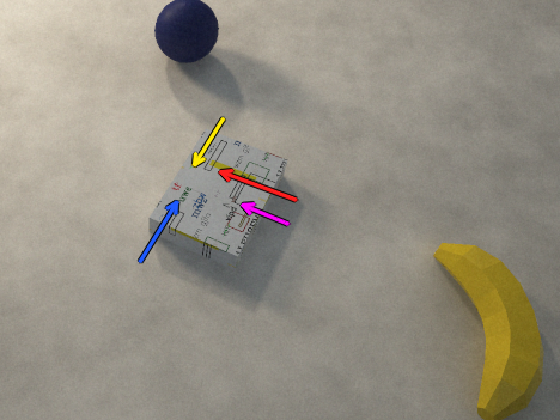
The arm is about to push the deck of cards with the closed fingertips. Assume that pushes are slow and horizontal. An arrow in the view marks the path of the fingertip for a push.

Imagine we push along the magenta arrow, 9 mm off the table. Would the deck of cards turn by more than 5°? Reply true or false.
false

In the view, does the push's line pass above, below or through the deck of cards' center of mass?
Through it

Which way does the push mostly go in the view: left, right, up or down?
left
